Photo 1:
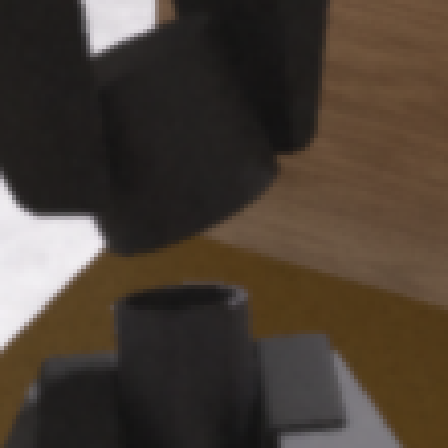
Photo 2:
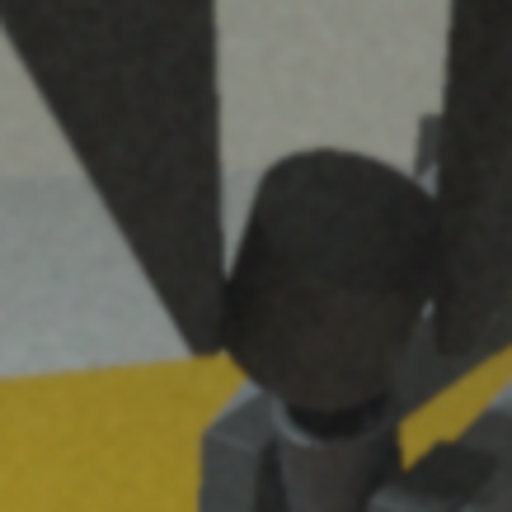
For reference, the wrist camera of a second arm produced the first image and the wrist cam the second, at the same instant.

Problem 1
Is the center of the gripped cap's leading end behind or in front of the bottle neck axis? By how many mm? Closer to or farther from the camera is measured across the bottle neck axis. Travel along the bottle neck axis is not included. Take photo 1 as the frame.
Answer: Behind, 1 mm
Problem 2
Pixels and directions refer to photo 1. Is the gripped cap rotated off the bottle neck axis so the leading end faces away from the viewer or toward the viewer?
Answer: Away
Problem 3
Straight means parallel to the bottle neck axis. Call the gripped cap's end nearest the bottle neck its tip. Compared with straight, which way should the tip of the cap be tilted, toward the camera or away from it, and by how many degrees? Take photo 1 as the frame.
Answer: Toward the camera, 8°
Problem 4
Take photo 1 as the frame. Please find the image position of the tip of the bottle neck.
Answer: (180, 297)
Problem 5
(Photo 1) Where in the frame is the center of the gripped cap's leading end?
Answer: (194, 207)
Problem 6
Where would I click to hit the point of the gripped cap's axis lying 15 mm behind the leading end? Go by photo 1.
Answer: (127, 72)
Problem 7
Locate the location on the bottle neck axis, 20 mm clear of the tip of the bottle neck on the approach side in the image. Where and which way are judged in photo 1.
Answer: (163, 94)
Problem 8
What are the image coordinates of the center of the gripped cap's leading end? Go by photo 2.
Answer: (306, 336)
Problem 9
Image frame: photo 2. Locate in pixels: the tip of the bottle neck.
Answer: (334, 399)
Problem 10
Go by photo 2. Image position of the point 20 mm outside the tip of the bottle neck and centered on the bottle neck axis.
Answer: (315, 249)
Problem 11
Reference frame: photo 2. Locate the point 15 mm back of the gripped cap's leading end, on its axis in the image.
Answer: (350, 229)
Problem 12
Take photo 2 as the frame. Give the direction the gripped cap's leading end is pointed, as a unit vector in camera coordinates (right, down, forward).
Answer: [-0.26, 0.64, 0.72]
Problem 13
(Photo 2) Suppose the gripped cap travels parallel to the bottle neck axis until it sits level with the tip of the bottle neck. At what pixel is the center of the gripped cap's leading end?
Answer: (315, 397)
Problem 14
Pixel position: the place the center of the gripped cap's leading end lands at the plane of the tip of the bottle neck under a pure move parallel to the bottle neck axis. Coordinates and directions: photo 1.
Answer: (201, 294)
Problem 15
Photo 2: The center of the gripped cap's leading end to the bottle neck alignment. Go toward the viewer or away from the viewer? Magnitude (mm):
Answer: Toward, 1 mm
